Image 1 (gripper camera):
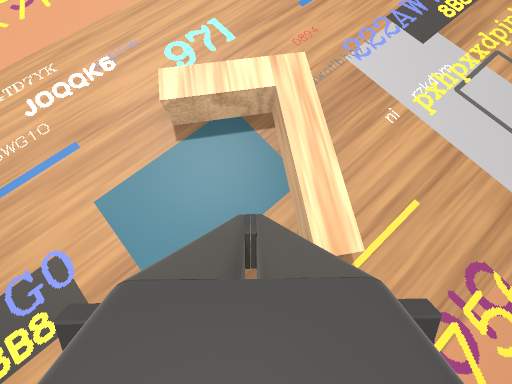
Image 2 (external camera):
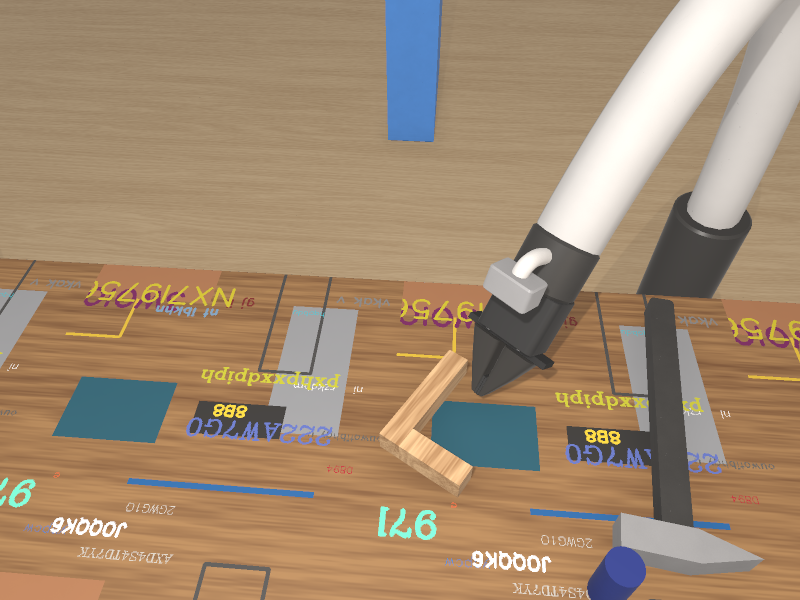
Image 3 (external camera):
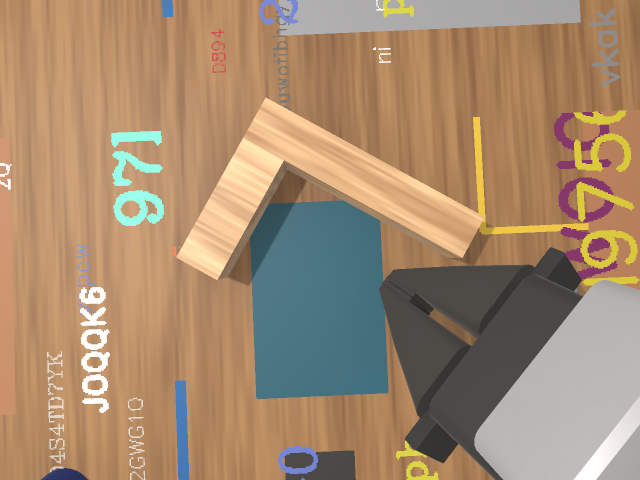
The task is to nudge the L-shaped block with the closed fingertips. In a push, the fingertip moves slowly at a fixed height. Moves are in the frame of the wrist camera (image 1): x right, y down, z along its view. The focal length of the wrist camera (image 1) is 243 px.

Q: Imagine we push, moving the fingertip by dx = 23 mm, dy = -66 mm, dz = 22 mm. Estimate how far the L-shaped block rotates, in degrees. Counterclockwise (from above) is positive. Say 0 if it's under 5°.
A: 22
